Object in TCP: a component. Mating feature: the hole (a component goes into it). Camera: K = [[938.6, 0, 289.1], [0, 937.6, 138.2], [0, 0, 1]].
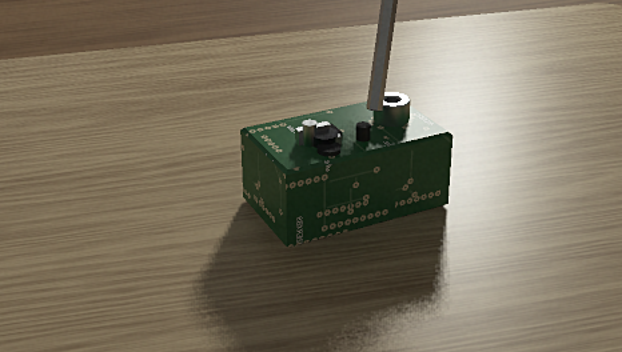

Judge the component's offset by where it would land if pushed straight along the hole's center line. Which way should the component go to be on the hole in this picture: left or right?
right

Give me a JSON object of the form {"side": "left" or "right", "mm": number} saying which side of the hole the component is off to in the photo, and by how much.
{"side": "left", "mm": 5.0}

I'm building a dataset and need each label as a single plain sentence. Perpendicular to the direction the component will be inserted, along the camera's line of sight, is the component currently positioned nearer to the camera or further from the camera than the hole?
It is positioned nearer to the camera.

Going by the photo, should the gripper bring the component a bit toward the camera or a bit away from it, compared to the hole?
A bit away from the camera, 10.1 mm.

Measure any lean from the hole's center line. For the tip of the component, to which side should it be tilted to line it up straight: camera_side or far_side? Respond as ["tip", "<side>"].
["tip", "far_side"]

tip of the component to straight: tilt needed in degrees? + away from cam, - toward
+20.2°

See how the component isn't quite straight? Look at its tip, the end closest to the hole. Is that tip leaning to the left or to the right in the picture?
Left

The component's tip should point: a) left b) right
b

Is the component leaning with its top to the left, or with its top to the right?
Top to the right
